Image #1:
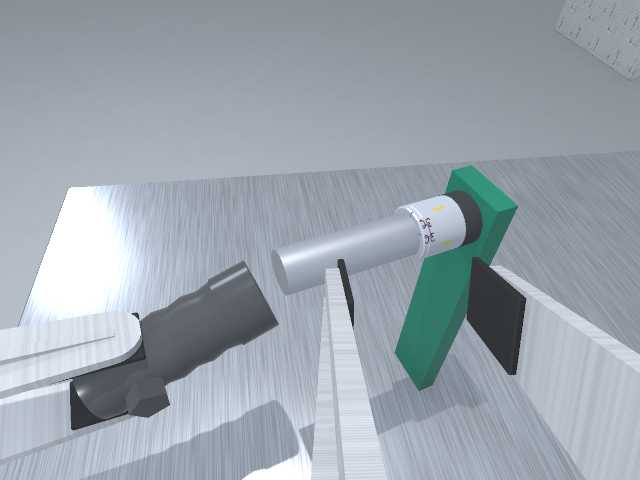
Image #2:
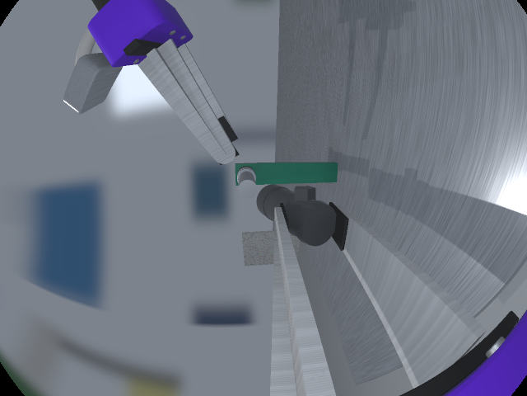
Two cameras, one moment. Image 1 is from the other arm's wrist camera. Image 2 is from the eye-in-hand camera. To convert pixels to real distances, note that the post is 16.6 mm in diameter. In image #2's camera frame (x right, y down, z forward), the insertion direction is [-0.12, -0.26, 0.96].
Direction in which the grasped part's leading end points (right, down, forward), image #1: [0.86, -0.48, 0.16]
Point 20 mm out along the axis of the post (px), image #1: [222, 290]
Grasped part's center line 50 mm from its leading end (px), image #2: [303, 216]
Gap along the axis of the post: 4 mm
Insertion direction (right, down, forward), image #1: [0.91, -0.26, 0.32]
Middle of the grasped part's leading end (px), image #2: [271, 200]
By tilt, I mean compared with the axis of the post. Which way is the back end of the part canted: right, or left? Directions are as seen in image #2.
It's canted right.
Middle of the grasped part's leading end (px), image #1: [261, 292]
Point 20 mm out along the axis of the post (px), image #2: [248, 195]
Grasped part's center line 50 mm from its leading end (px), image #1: [141, 359]
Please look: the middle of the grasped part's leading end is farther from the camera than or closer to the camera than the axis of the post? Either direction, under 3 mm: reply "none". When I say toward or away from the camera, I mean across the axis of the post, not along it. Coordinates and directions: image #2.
Farther
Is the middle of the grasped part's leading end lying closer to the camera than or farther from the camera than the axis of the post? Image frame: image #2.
Farther
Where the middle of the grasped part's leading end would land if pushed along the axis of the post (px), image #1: [271, 289]
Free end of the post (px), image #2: [247, 189]
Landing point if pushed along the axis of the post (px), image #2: [271, 199]
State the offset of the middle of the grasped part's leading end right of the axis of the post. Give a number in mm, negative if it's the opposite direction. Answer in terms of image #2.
17
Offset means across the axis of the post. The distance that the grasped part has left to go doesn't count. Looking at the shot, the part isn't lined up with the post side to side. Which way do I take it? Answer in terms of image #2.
Left
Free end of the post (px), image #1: [279, 272]
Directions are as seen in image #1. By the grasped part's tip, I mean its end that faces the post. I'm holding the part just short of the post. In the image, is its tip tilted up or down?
Up
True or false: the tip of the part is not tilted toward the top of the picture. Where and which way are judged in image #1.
False
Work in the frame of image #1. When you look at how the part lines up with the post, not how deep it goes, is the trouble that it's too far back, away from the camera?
Yes
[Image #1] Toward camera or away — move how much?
22 mm toward the camera.
